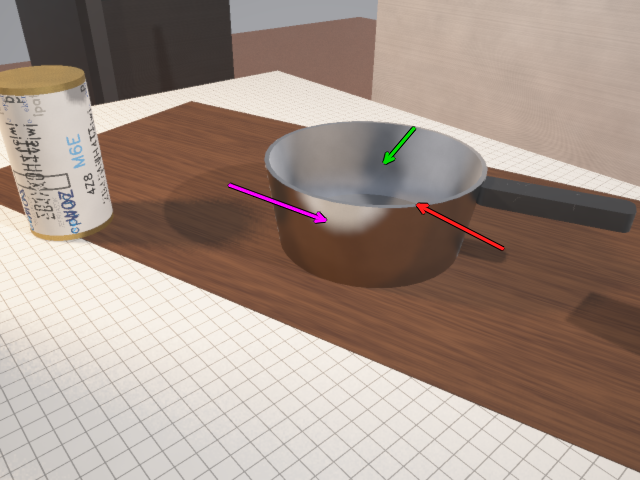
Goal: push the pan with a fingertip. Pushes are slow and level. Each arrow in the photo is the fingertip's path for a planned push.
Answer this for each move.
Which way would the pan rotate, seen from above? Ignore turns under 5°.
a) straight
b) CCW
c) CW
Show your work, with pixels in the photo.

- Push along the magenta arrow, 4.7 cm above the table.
Center of mass: [376, 209]
Path: [229, 185] to [324, 220]
Looking along the push, its line passes 7.1 cm right of the center of mass.
Pushing on the right turns it counterclockwise.
Answer: b
